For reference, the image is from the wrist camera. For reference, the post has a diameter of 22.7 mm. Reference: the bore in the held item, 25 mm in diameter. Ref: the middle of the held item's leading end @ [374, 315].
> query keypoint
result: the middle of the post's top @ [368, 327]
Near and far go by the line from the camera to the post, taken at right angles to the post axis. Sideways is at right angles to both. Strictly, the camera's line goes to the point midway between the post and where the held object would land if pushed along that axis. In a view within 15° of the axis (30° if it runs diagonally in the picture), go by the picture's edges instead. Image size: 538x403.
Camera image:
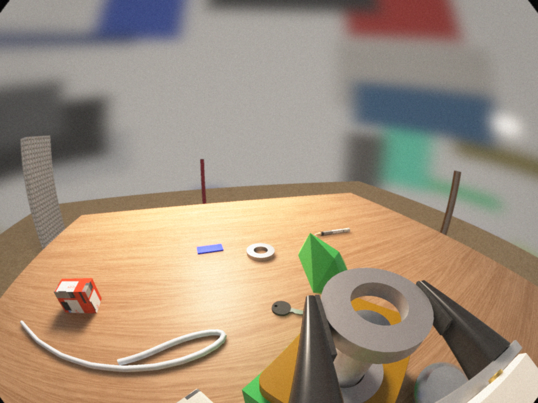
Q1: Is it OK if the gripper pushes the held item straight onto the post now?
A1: Yes. It's lined up and straight, so guide it straight on.

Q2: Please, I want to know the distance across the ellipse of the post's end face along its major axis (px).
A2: 49 px

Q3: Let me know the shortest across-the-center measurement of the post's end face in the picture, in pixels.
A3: 37 px

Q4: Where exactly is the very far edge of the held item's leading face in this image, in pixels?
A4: [387, 285]

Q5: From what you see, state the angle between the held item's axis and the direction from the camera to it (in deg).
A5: 47°

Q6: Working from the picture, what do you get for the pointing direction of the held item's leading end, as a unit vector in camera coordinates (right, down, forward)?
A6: [-0.02, 0.95, 0.31]

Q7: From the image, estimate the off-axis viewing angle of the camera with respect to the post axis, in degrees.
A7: 43°

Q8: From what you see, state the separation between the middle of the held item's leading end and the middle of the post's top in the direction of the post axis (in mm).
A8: 8 mm

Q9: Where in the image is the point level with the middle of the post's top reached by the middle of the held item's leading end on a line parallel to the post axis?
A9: [368, 327]
